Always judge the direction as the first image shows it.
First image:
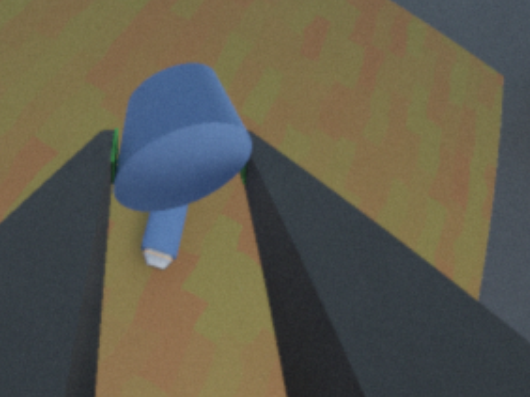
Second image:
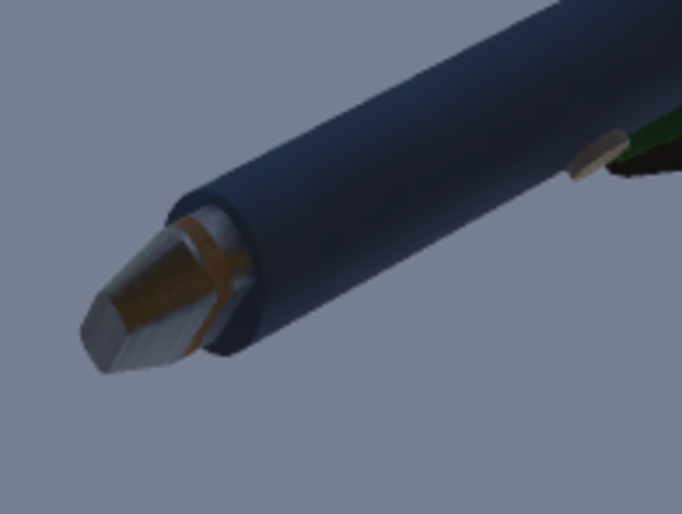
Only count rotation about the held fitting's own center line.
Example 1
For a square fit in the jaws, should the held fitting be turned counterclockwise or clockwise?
clockwise
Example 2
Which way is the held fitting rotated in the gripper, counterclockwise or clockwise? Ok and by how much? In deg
counterclockwise, 25.3 deg
